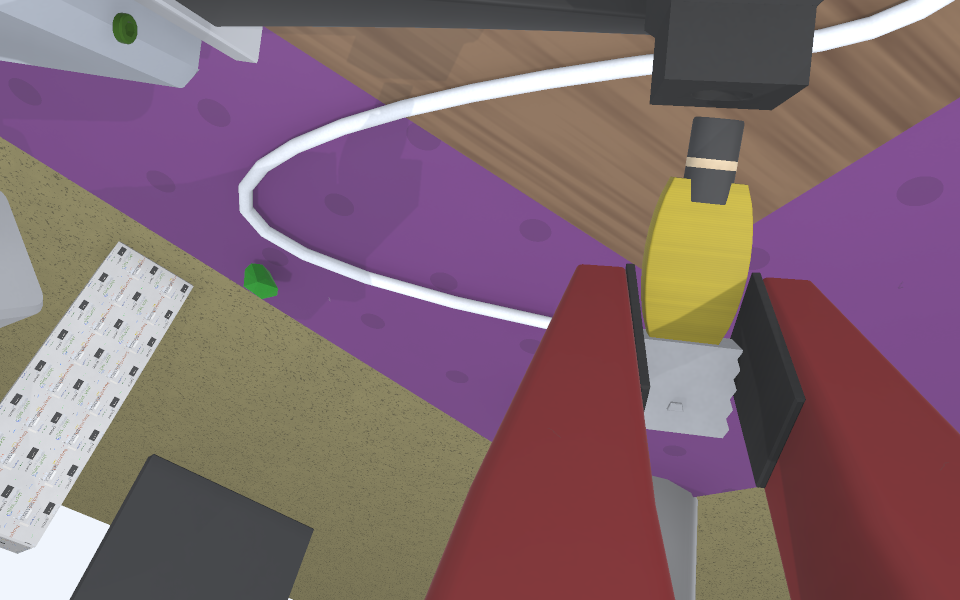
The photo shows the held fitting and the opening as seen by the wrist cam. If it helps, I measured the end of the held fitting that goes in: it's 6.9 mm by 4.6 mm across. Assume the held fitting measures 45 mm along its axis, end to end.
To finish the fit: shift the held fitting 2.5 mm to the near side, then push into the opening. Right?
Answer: Not yet. Tilt the held fitting's rear end 4° right and 8° to the near side, pivoting on its tip. Twist it 3° counterclockwise, as seen from its rear end. Then make that move, and guide it straight in.

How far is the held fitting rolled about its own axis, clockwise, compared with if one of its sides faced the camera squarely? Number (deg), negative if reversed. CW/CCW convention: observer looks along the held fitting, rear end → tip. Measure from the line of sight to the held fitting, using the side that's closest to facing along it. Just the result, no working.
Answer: 13

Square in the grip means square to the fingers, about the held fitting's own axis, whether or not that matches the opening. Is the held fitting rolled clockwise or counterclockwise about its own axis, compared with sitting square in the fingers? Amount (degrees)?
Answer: 0°
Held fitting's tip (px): (718, 119)
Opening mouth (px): (721, 95)
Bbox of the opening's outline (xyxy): [691, 90, 752, 100]
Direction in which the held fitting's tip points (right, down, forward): [0.10, -0.97, -0.22]
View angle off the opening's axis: 77°
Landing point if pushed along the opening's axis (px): (720, 99)
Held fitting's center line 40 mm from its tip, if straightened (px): (692, 406)
